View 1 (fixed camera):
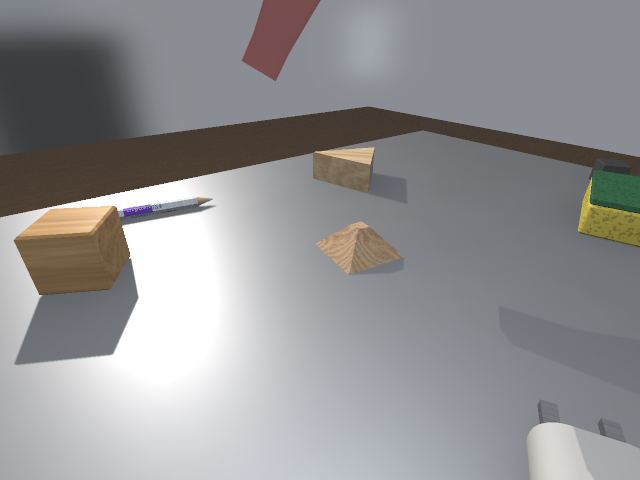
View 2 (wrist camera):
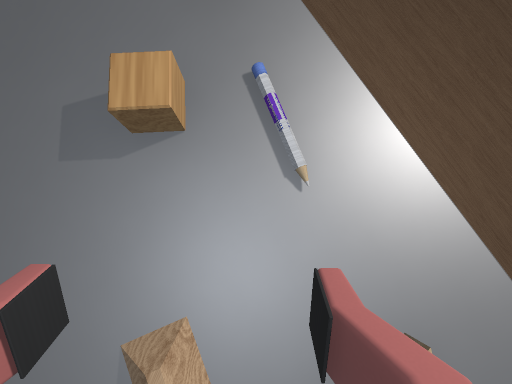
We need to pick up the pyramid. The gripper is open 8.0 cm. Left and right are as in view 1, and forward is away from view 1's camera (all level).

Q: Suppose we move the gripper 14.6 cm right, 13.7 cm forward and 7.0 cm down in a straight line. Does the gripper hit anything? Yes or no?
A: No
